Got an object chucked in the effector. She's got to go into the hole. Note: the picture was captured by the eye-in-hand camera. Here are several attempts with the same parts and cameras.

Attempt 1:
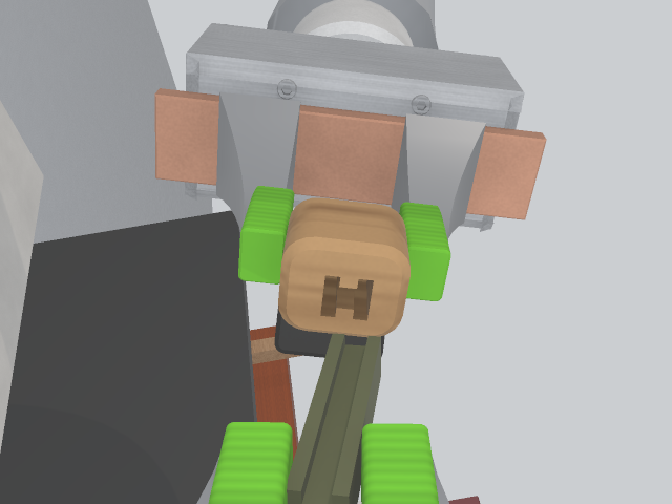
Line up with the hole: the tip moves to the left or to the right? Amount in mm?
left, 1.9 mm

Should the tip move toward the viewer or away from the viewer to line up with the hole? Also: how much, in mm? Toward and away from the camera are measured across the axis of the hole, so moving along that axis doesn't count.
toward, 2.9 mm

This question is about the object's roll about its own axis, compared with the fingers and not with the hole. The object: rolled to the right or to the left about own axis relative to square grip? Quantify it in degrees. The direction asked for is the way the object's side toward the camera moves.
left, 2°

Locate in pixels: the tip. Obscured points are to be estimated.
(357, 354)

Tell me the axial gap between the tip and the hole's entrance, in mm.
12.3 mm

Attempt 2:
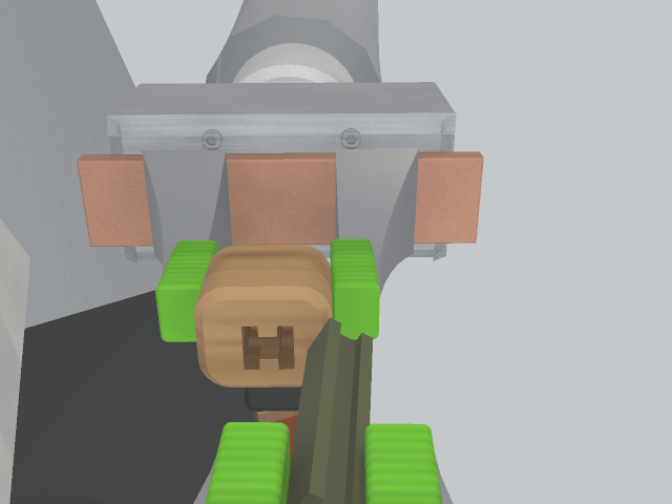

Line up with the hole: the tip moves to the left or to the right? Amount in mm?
left, 11.6 mm

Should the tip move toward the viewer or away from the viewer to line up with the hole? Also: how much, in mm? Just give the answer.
away, 2.4 mm

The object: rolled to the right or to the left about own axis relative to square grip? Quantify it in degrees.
right, 28°

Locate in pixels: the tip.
(339, 344)

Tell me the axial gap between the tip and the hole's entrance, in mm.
1.8 mm

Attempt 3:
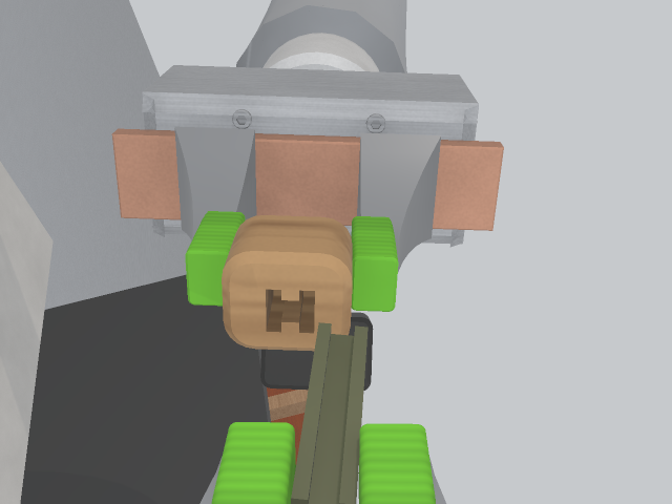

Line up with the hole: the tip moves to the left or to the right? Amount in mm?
left, 9.0 mm

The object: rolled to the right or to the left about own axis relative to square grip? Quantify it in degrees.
right, 3°

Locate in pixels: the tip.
(341, 343)

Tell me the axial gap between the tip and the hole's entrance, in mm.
9.5 mm

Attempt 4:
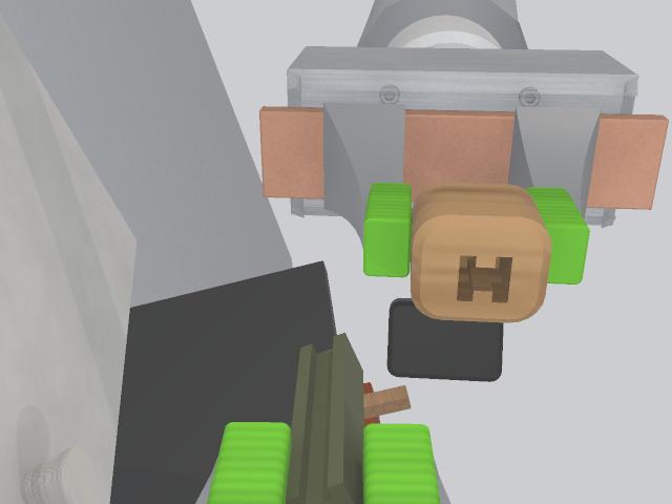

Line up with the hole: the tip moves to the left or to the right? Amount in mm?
right, 24.7 mm

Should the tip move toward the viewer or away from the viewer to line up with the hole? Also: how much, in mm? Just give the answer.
toward, 10.3 mm

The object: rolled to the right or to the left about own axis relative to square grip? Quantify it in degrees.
left, 22°

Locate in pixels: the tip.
(332, 359)

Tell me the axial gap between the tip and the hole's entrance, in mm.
8.7 mm

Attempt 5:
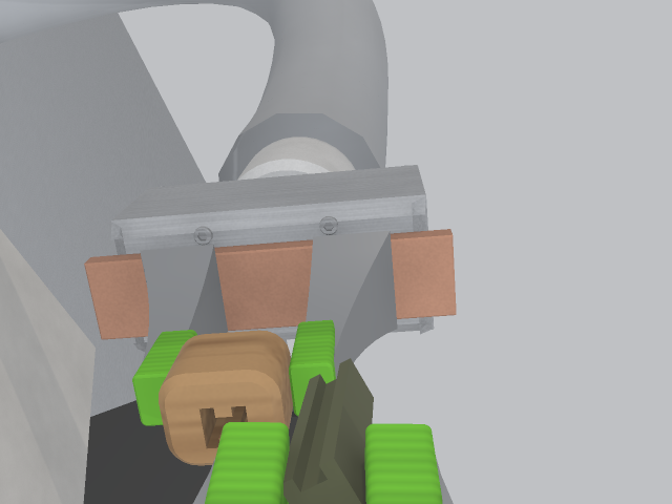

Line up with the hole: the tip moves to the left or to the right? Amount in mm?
left, 18.1 mm

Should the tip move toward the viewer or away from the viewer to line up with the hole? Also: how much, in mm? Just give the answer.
away, 16.5 mm

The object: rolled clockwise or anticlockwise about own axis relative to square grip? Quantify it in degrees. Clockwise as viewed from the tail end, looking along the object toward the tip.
anticlockwise, 30°

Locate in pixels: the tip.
(341, 388)

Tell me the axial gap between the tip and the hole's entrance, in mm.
6.4 mm

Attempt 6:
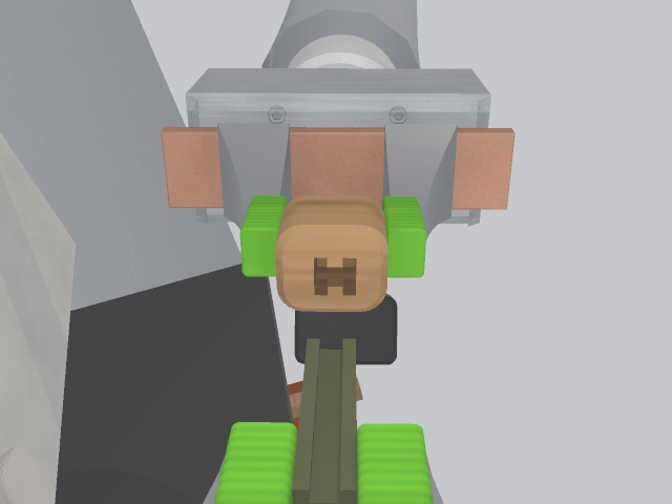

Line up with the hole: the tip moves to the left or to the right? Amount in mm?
0.0 mm

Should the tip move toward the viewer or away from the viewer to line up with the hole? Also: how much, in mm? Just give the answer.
0.0 mm

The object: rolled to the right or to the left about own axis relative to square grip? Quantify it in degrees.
0°

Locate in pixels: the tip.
(331, 359)

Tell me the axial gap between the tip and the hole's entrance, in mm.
29.2 mm

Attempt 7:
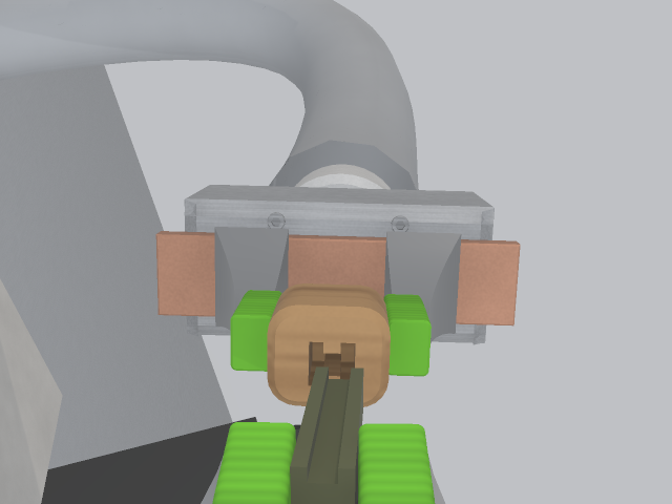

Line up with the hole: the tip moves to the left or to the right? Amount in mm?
left, 1.7 mm

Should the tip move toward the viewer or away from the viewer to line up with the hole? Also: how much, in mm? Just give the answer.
away, 0.2 mm

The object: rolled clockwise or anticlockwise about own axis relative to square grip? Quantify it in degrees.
0°

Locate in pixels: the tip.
(339, 389)

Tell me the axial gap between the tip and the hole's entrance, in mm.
12.0 mm

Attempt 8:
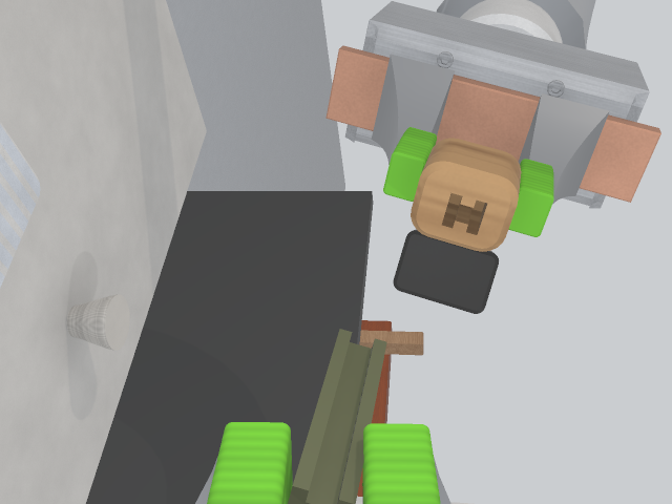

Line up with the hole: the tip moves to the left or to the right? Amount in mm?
right, 10.8 mm

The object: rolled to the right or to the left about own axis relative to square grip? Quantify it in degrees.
right, 12°

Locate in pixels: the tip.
(357, 354)

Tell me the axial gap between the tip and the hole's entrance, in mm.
57.7 mm
